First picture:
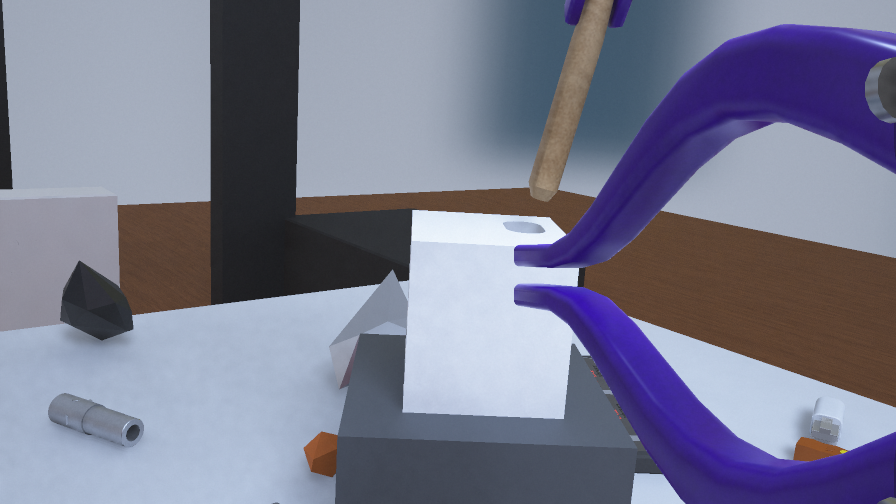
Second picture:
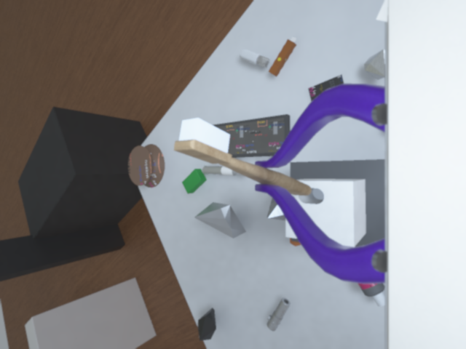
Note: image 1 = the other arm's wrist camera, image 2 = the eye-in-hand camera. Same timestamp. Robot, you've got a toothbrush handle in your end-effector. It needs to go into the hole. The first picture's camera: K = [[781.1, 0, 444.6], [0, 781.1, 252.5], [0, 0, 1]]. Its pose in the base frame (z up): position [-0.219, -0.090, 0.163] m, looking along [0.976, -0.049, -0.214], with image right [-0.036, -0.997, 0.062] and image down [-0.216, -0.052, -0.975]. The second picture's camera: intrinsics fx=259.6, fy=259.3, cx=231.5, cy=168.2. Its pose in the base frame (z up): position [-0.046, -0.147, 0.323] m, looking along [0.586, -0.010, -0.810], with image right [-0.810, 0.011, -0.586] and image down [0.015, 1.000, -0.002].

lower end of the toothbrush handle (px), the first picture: (539, 198)
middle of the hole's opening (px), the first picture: (523, 227)
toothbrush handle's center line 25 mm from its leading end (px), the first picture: (562, 122)
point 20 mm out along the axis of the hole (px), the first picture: (529, 164)
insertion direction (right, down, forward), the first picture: [-0.06, 0.97, 0.21]
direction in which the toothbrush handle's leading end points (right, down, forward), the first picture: [-0.27, 0.94, 0.19]
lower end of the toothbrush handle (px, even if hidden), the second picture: (302, 190)
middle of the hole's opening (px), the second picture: (310, 195)
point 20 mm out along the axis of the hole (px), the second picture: (301, 198)
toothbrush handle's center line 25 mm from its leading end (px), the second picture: (289, 185)
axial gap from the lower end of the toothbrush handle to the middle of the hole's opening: 9.0 mm
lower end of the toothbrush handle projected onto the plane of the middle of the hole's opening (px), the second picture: (306, 189)
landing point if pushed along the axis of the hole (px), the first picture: (536, 226)
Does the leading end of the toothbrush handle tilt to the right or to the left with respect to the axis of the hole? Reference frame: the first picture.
left
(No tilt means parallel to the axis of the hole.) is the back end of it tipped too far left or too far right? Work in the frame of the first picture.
right
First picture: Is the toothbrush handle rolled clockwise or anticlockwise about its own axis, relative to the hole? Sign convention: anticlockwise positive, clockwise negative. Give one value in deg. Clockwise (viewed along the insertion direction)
-1
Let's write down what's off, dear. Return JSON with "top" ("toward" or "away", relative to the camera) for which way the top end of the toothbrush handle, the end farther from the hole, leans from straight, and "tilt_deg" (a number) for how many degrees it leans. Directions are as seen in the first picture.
{"top": "away", "tilt_deg": 2}
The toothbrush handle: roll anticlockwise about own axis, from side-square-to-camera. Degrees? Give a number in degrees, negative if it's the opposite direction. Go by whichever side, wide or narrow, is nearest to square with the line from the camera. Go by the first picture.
10
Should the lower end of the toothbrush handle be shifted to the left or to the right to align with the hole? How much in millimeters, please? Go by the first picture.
4.0 mm left
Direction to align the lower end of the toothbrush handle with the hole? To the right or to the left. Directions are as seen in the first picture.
left
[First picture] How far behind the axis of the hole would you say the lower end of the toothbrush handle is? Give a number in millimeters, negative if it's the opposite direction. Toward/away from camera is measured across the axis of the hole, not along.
3.9
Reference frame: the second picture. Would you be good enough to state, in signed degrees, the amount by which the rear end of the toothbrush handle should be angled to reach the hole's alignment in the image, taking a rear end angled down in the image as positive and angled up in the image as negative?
+12°
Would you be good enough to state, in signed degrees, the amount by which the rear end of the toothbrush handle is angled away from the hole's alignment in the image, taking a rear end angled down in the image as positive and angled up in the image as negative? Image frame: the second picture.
-12°
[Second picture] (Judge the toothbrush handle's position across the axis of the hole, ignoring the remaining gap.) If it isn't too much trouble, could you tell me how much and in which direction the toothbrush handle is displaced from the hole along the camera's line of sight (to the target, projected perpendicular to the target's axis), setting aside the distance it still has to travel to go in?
2.0 mm away from the camera
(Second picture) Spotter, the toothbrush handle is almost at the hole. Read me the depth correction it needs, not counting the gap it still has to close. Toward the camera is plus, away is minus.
+2.0 mm
